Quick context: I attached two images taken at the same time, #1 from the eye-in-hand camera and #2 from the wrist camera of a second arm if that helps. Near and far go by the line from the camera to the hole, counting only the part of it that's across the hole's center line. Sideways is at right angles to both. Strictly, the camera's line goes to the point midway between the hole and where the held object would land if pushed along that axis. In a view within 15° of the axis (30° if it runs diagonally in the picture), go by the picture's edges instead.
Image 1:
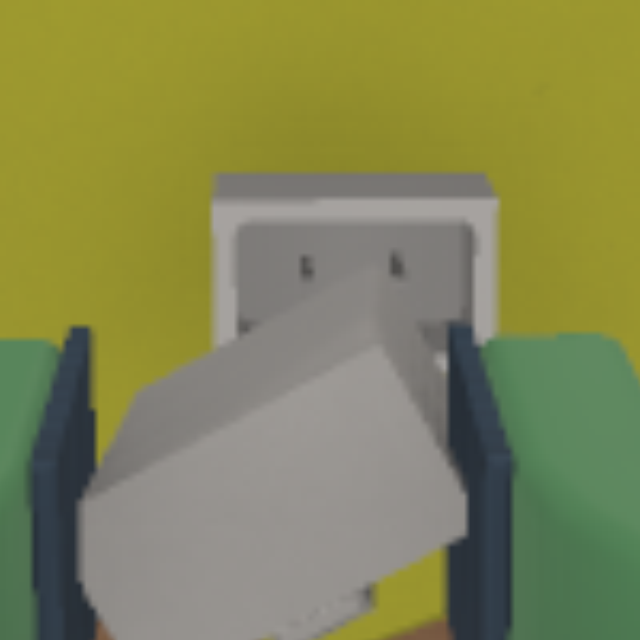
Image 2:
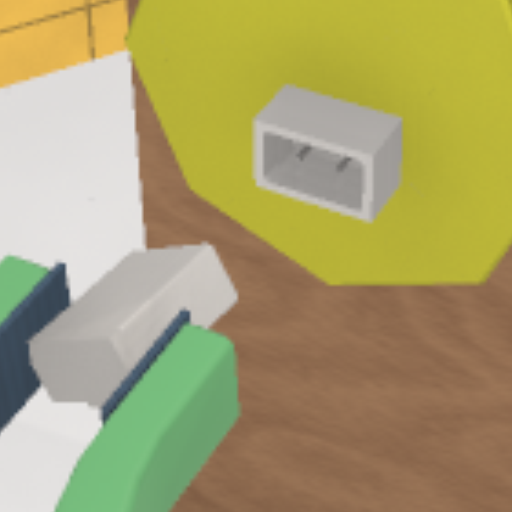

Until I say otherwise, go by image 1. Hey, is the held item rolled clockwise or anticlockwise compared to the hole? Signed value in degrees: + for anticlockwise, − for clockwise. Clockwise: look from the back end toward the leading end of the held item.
+29.3

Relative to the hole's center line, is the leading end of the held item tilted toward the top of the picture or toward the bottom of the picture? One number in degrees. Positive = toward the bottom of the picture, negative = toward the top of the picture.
+1.5

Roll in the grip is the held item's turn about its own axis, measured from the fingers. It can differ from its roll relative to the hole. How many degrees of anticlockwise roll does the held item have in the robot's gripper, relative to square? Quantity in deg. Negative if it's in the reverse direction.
+29.2

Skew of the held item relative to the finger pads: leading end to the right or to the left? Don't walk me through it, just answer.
Right

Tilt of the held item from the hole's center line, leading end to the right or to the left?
Right

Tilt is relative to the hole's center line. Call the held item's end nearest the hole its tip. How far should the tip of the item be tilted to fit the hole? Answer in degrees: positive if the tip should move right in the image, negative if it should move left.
-4.3°

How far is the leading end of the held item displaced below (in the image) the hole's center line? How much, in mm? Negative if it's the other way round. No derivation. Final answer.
-0.6

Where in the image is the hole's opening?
[354, 288]

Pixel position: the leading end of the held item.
[293, 397]

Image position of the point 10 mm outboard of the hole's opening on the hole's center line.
[361, 327]

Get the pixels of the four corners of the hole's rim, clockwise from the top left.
[234, 222], [475, 219], [474, 354], [236, 356]

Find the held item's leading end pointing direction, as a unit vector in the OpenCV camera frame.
[0.08, -0.19, 0.98]

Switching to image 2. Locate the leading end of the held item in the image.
[184, 274]

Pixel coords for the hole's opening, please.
[312, 171]

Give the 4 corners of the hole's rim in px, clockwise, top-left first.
[262, 130], [363, 161], [362, 212], [263, 180]

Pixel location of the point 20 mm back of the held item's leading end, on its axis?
[86, 365]

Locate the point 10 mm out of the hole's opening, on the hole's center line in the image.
[277, 212]

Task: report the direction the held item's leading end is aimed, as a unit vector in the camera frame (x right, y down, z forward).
[0.53, -0.38, 0.75]

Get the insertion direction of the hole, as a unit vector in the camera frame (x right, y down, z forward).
[0.47, -0.42, 0.78]

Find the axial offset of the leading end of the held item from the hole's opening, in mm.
26.9 mm

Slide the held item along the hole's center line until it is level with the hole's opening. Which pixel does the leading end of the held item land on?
[284, 159]

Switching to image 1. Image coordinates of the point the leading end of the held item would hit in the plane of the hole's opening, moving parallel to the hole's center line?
[288, 279]

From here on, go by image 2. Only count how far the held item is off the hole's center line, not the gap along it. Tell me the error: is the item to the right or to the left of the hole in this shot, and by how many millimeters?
To the left, 4.0 millimeters
